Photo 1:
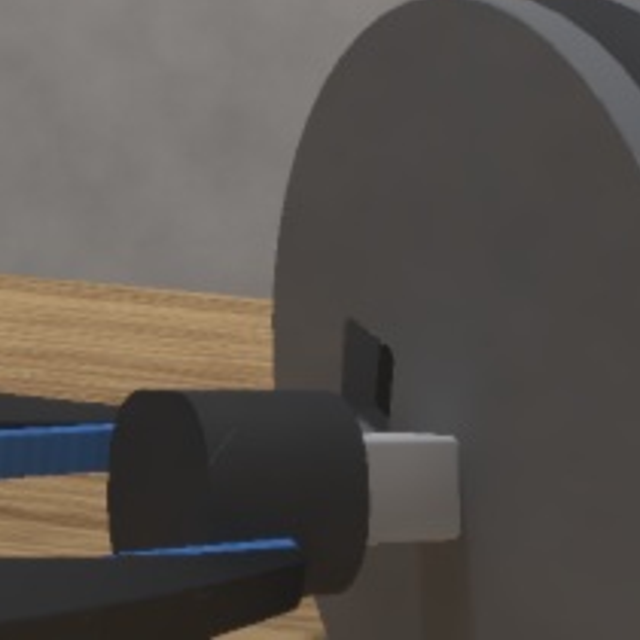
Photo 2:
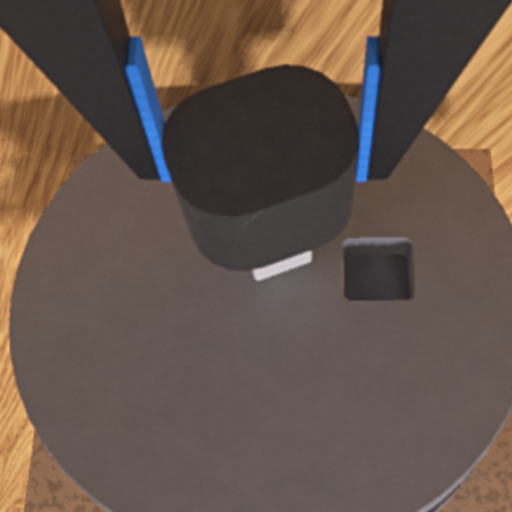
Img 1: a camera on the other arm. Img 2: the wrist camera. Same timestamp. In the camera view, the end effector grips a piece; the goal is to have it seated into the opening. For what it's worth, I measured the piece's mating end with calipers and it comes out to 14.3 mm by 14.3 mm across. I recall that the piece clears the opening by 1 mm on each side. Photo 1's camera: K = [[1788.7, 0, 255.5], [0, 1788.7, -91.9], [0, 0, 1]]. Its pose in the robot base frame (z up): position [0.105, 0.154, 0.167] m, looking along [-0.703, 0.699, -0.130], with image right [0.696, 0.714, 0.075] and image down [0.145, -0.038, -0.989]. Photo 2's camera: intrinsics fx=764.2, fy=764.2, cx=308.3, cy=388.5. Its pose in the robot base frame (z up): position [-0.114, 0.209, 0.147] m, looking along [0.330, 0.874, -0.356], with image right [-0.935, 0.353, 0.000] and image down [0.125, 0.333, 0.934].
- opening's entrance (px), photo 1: (364, 382)
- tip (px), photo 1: (434, 484)
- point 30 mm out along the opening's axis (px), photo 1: (192, 401)
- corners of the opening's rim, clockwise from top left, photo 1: (345, 315), (393, 352), (384, 452), (337, 410)
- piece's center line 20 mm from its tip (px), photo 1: (315, 488)
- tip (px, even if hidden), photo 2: (273, 246)
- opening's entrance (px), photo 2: (378, 269)
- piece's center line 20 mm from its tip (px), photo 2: (268, 205)
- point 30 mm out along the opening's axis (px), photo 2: (388, 193)
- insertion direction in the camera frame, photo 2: [0.02, 0.36, 0.93]
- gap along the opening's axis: 1.0 mm
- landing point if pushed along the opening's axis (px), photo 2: (274, 248)
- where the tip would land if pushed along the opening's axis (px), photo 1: (440, 484)
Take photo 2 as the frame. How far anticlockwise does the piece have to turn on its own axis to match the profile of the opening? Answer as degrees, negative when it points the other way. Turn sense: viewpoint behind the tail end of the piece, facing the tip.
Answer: -21
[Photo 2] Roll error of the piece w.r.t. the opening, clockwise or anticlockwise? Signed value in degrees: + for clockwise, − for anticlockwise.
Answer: -21
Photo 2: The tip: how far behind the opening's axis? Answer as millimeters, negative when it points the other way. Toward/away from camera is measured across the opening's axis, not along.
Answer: 5.5
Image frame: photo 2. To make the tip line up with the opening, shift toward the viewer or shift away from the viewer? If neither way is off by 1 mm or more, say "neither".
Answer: toward
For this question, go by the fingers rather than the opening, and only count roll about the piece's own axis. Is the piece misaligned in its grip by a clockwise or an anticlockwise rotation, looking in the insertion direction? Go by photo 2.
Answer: Anticlockwise
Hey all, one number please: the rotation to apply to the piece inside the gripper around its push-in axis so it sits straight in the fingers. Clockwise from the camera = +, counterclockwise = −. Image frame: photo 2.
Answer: 21°
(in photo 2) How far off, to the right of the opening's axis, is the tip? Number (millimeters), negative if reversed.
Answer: -24.8
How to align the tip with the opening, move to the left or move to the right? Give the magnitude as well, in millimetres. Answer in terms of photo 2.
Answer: 24.8 mm right
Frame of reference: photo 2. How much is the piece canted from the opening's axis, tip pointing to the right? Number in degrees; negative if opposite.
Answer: 0
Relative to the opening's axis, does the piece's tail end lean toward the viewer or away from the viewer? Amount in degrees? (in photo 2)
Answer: 6 deg toward
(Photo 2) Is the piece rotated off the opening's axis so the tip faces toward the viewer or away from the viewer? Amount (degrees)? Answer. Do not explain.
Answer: 6 deg away
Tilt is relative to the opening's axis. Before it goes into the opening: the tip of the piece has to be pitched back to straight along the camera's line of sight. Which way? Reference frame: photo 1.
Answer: Toward the lens
